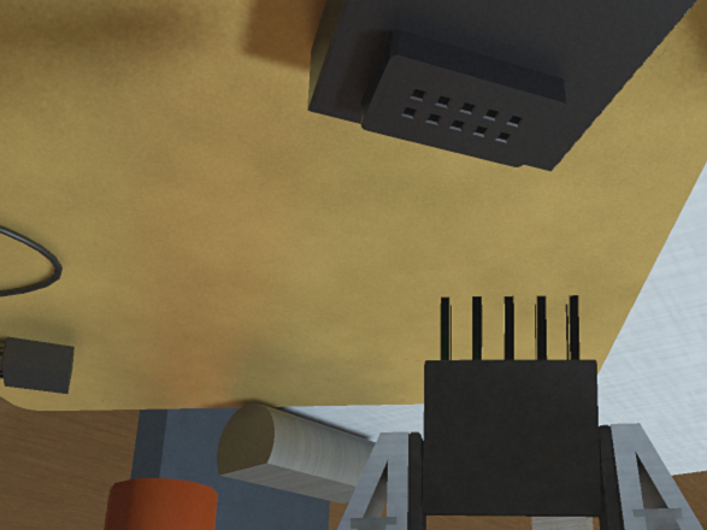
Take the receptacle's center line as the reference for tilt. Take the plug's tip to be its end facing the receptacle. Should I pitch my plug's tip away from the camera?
Yes.
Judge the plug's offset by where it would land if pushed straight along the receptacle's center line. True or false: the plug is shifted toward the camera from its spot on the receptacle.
True
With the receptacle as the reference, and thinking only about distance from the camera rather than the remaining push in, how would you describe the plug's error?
Closer to the camera than the target
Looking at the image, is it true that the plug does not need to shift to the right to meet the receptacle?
Yes
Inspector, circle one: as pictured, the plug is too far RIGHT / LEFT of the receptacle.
Right
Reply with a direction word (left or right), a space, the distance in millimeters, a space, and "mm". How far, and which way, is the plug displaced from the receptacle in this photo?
right 6.6 mm
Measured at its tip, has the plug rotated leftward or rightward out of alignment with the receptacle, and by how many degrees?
Rightward, 2°
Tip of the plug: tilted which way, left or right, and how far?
2° to the right
